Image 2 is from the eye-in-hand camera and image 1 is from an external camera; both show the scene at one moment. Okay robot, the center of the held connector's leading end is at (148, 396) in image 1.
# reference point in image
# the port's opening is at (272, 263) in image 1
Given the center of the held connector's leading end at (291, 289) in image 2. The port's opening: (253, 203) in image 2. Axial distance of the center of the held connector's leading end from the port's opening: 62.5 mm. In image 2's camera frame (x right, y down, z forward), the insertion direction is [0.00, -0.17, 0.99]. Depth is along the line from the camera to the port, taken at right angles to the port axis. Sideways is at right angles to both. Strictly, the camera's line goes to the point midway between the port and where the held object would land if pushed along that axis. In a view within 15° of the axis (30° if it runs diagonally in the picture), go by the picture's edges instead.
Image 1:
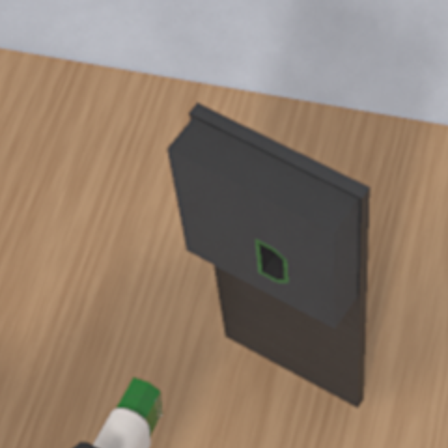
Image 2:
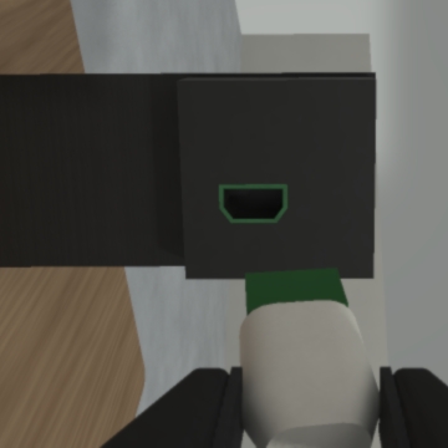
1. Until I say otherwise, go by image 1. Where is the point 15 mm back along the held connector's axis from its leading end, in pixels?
(126, 438)

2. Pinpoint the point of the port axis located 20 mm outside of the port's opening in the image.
(237, 311)

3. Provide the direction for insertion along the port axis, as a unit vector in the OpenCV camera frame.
[0.52, -0.75, 0.41]

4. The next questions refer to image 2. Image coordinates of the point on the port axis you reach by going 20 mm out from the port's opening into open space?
(245, 224)

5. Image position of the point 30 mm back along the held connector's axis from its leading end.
(313, 419)

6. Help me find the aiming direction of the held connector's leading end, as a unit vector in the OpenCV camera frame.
[-0.13, -0.35, 0.93]

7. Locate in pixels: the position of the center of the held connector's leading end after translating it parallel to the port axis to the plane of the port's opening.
(298, 200)

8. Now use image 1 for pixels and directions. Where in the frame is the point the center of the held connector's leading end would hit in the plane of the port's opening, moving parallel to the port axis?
(267, 239)

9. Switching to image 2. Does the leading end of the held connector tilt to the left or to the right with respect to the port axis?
left

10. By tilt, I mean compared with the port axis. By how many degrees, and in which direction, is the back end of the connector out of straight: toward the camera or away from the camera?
8.9°, away from the camera

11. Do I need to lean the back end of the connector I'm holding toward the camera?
Yes.

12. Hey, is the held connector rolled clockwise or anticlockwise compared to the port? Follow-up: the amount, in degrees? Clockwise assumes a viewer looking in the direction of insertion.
clockwise, 0.3°

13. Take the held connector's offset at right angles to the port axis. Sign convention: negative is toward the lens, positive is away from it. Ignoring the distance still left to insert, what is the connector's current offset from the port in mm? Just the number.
-4

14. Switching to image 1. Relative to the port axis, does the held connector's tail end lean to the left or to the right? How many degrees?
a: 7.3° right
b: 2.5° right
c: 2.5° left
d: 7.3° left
a

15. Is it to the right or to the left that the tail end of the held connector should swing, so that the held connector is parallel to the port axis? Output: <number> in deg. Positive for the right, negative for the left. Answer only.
-7.3
